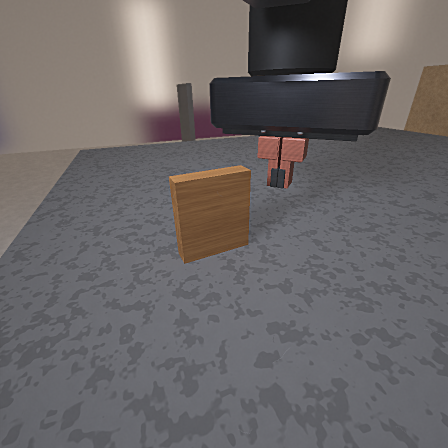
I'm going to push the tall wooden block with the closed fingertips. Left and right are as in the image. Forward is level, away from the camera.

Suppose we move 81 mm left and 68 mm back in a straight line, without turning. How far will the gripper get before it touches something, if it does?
About 36 mm
